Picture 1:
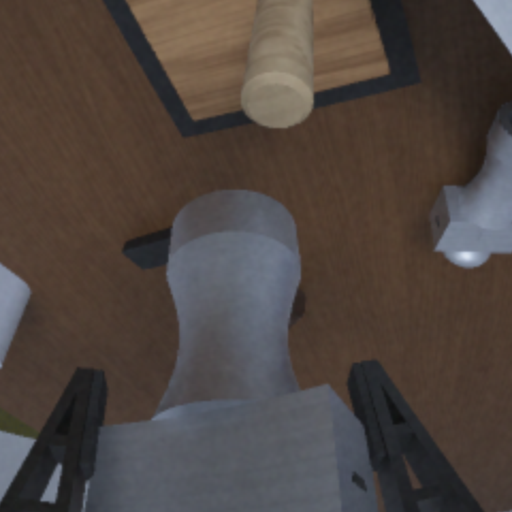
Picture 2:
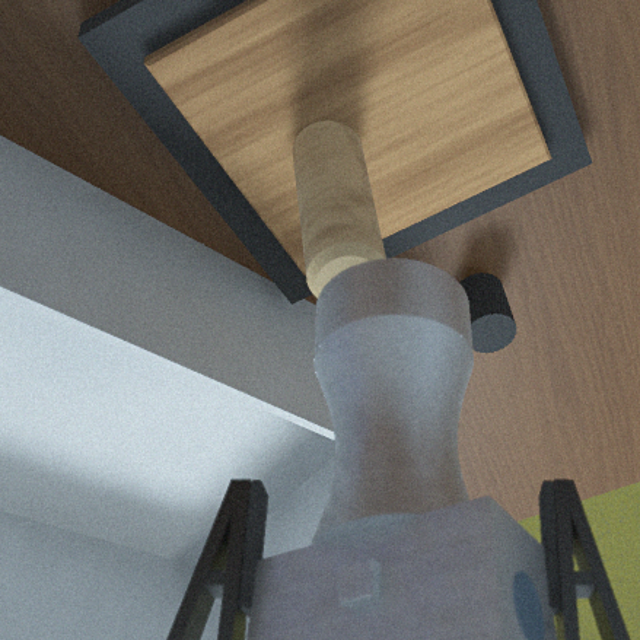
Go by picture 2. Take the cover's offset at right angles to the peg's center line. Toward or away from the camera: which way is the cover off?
Toward the camera
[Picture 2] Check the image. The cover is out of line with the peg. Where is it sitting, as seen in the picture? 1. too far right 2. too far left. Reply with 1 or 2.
1
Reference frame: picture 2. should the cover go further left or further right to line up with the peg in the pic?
further left
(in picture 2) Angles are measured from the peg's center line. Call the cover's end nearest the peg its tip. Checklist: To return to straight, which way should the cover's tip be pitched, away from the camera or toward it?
The tip should be pitched 7.6° away from the camera.
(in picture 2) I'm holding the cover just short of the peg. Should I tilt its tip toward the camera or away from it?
Away from the camera.
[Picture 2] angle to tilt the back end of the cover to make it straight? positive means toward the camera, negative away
+7.6°
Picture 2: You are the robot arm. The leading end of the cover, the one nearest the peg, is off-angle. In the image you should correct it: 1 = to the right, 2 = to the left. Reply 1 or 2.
2
